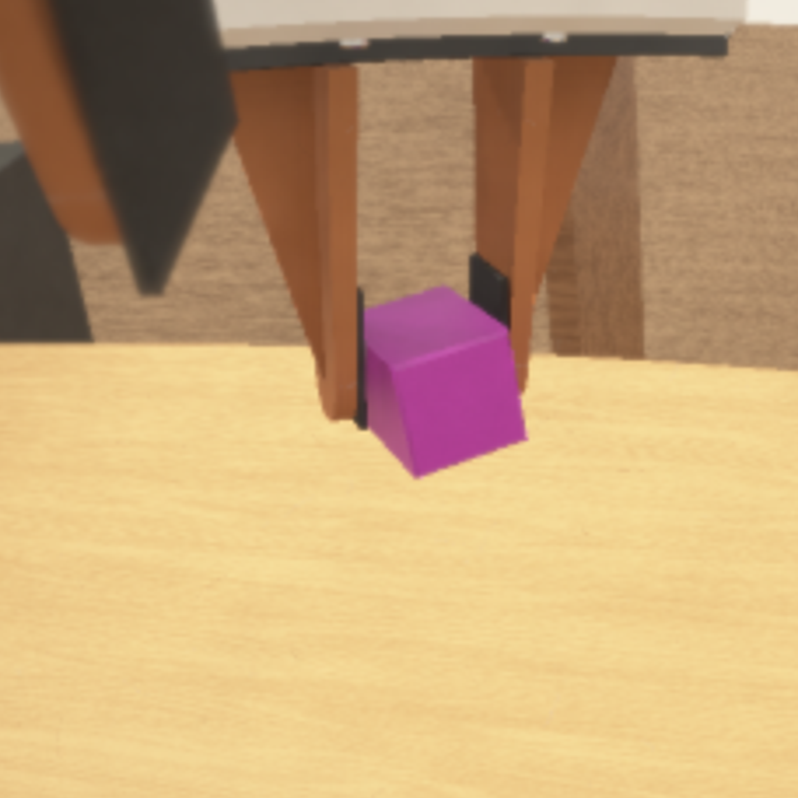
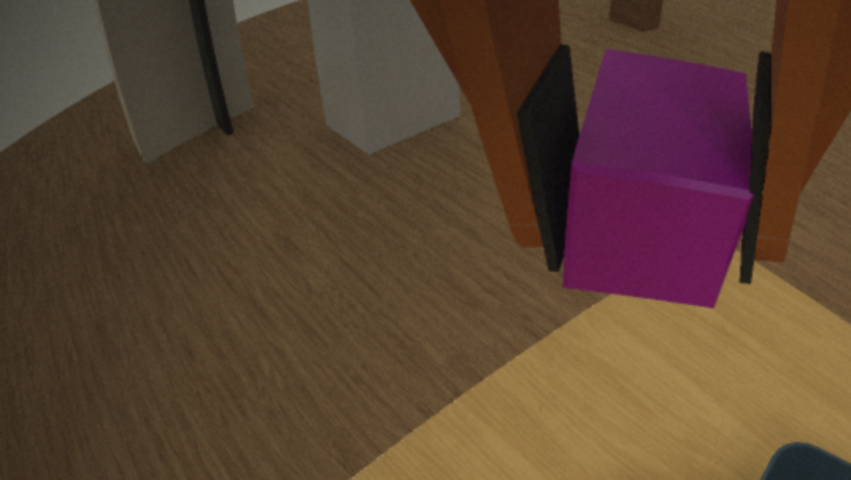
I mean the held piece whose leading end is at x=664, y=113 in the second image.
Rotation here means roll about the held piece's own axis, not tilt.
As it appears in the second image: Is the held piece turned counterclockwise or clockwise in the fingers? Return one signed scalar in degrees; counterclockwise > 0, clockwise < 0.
-10.8
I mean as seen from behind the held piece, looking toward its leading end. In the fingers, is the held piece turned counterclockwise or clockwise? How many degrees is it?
10.8 degrees clockwise
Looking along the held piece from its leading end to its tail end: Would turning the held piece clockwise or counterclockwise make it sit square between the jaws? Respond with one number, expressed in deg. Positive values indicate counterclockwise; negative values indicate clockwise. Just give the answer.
-10.8
